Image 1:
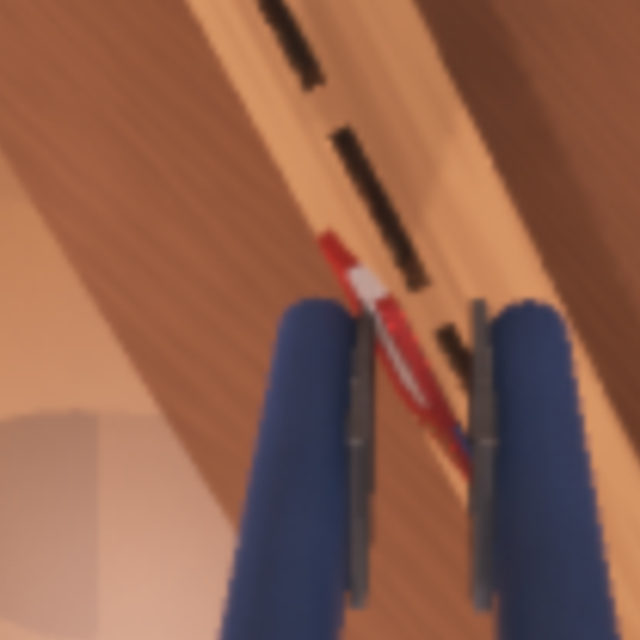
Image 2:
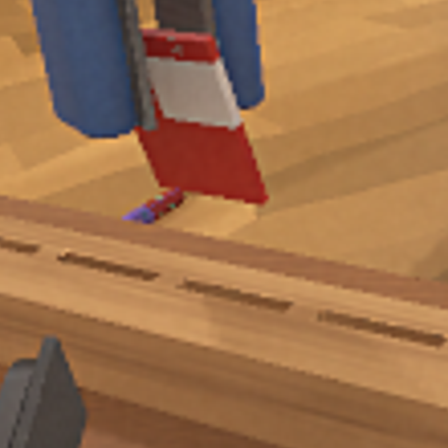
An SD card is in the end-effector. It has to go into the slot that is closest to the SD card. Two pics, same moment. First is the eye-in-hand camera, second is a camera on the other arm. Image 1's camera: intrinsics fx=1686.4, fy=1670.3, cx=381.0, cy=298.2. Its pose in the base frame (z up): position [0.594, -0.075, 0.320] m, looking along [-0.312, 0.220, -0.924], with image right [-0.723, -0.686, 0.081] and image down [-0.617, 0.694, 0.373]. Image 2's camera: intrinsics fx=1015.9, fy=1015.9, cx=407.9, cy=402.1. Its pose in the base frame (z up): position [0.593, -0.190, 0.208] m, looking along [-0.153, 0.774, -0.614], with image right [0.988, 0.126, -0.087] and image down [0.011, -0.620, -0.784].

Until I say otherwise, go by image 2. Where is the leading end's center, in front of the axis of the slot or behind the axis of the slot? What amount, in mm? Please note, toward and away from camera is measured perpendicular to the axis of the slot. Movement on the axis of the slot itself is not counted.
Behind, 8 mm

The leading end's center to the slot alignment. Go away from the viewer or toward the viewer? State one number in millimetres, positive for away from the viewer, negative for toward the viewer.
-8

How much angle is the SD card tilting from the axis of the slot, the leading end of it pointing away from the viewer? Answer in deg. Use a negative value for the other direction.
8

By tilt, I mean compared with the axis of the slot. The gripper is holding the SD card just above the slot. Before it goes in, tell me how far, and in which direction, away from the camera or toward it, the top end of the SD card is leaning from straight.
8 degrees, toward the camera

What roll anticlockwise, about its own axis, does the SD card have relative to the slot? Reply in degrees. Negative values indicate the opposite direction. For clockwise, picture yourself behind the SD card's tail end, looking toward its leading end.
-1

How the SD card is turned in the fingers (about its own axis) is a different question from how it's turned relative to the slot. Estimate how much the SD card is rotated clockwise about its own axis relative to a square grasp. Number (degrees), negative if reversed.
-26

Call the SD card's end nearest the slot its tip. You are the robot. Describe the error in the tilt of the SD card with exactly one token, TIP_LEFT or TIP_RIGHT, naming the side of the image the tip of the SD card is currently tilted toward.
TIP_RIGHT

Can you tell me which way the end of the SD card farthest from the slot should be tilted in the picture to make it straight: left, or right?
Right

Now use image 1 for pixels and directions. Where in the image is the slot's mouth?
[381, 211]

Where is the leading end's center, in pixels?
[364, 313]

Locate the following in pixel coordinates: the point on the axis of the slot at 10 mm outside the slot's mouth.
[387, 236]

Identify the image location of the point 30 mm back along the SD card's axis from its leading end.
[432, 393]

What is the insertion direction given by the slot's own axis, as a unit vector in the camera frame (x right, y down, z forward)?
[-0.08, -0.37, 0.92]

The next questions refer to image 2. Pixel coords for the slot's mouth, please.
[233, 294]

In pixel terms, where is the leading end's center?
[213, 193]

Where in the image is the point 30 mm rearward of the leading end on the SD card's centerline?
[154, 43]

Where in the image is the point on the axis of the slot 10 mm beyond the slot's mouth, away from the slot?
[222, 247]

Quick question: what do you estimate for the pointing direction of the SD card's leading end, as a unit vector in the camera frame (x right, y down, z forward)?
[0.18, 0.66, 0.73]

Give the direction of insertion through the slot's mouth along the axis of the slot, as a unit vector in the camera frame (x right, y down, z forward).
[0.09, 0.78, 0.61]

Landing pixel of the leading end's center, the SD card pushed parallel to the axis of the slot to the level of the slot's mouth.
[230, 272]

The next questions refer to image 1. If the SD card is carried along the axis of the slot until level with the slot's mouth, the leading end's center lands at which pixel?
[355, 265]

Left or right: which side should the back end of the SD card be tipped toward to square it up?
Left

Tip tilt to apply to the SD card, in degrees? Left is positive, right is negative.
-11°
